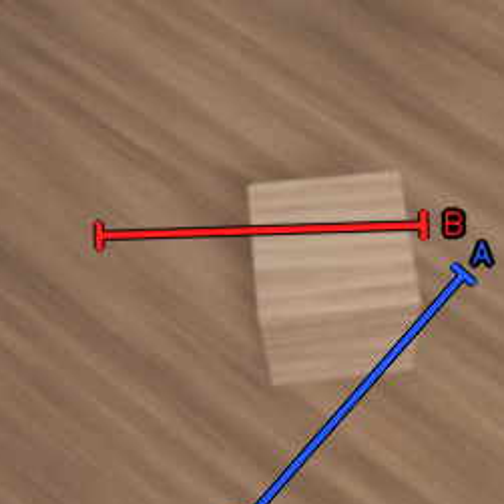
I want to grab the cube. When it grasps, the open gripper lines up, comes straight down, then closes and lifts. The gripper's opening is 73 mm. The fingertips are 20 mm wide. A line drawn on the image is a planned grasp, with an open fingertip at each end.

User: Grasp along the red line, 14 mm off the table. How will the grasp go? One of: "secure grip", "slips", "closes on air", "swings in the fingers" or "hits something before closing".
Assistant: secure grip
